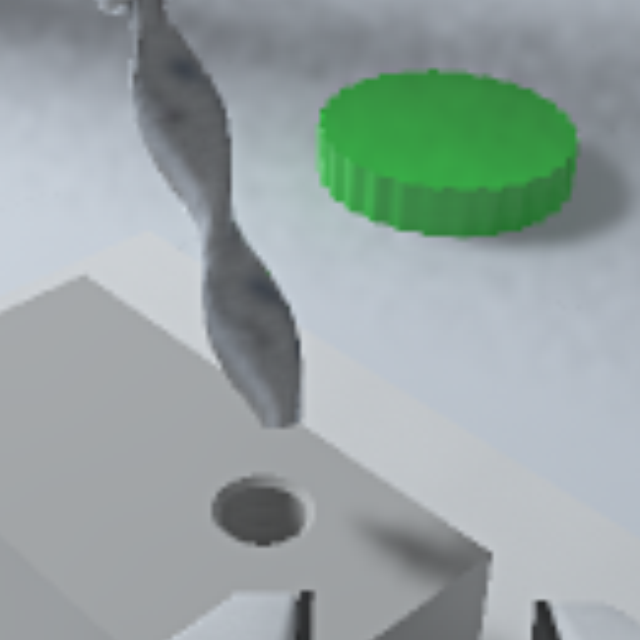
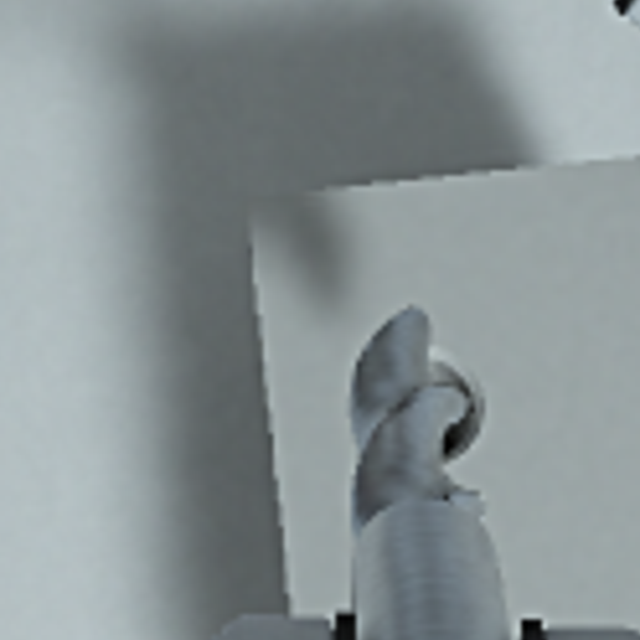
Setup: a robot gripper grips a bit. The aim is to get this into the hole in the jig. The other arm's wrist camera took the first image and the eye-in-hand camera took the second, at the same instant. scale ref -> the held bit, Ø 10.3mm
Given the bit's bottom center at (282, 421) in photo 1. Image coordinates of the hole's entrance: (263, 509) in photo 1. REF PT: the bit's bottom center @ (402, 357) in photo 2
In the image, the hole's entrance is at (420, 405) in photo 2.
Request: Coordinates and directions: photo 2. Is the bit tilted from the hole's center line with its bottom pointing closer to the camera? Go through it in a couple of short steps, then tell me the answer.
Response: Bottom at (402, 357)
50 mm back along its center line: (423, 553)
If it were straight, that would be at (424, 144)
The difference has a component of 368.3 px closer to the camera
At about 13.21 px/mm, that's 368.3 / 13.21 = 27.9 mm
Its top leans asin(27.9 / 50) = 34° that way, so its bottom points farther from the camera
Answer: No

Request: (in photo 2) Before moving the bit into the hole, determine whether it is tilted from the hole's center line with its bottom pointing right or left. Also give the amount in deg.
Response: Left, 4 deg

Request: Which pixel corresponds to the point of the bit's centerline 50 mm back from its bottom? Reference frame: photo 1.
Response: (148, 13)

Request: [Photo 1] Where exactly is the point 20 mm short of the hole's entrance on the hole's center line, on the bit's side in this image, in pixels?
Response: (264, 379)

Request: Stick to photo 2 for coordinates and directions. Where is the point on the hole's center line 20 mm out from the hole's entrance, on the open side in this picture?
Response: (429, 342)

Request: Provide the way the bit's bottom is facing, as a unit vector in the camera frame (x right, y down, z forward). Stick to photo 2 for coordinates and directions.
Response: [-0.02, -0.19, 0.98]

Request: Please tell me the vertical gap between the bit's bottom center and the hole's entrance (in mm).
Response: 13.4 mm

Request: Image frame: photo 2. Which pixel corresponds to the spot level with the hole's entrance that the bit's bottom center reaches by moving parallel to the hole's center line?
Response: (398, 399)

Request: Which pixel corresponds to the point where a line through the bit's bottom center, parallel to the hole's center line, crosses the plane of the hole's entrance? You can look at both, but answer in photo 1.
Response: (281, 505)

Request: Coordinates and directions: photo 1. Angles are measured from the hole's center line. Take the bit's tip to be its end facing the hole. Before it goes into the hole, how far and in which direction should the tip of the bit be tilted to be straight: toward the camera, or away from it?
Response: 29° away from the camera

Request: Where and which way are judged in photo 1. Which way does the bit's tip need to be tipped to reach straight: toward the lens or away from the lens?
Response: Away from the lens, by 29°.

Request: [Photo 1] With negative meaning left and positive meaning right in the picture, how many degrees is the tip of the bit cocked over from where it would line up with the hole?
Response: 19°

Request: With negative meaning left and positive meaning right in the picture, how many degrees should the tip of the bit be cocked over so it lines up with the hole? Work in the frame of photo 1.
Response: -19°
